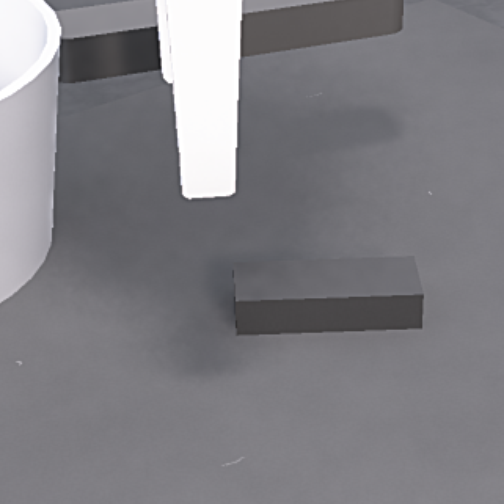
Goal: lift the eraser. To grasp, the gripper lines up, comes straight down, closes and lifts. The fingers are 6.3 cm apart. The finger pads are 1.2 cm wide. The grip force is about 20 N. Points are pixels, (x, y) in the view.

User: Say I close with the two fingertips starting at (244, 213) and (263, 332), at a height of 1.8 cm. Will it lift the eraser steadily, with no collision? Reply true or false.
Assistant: false
